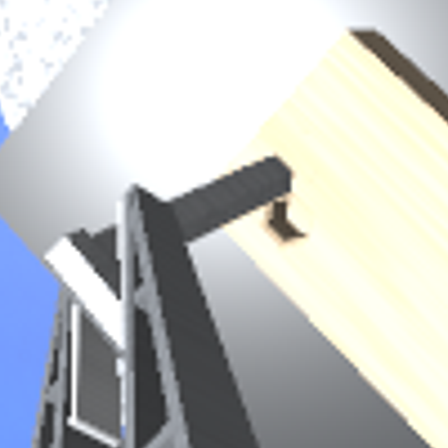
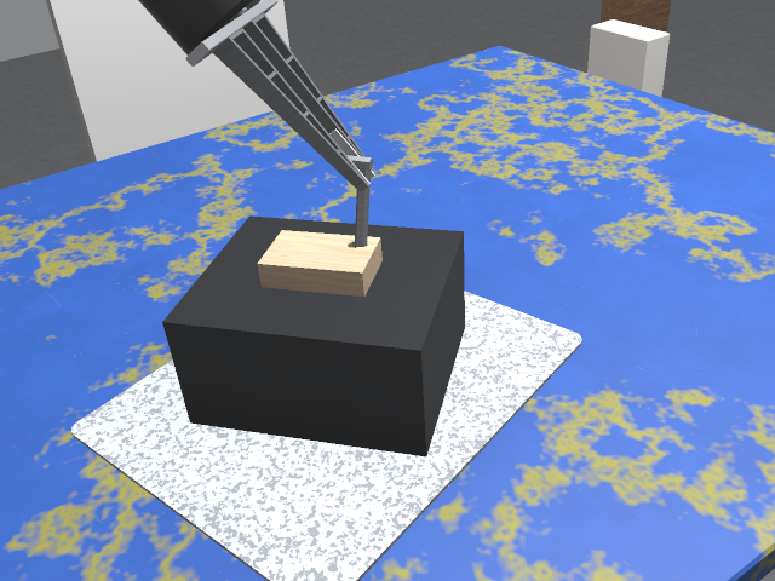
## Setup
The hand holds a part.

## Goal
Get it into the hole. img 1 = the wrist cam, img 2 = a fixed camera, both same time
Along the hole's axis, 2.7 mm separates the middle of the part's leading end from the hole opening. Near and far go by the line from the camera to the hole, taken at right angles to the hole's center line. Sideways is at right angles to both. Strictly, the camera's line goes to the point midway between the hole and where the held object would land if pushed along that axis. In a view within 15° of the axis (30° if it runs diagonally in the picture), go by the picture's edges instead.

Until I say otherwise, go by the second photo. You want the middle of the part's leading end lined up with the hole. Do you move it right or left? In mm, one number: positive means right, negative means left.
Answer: -5
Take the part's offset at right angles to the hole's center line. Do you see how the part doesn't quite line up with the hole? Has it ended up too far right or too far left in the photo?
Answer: It's ended up too far right.
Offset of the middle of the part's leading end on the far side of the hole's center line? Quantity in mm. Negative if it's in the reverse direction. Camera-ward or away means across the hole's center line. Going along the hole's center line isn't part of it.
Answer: -8
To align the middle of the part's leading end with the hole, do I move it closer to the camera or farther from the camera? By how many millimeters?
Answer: 8 mm farther
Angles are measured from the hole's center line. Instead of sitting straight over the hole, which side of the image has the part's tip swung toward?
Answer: Left
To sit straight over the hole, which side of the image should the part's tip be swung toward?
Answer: Right
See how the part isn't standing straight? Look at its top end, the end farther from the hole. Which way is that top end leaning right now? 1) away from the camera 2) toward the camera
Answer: 1
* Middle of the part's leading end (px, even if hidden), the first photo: (276, 175)
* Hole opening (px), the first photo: (288, 220)
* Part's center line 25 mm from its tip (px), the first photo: (196, 213)
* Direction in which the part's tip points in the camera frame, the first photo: [0.66, -0.23, 0.71]
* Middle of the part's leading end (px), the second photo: (360, 245)
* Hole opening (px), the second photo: (353, 243)
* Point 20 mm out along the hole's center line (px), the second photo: (350, 217)
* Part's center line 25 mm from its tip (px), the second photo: (362, 208)
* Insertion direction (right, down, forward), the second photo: [0.06, 0.83, 0.55]
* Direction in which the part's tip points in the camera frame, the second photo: [-0.05, 0.94, 0.35]
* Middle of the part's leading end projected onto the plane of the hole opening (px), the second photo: (361, 248)
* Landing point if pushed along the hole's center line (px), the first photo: (281, 173)
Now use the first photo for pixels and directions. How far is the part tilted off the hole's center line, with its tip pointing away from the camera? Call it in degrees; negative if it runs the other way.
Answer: -15
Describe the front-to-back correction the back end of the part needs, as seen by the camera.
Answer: Leaning toward the camera
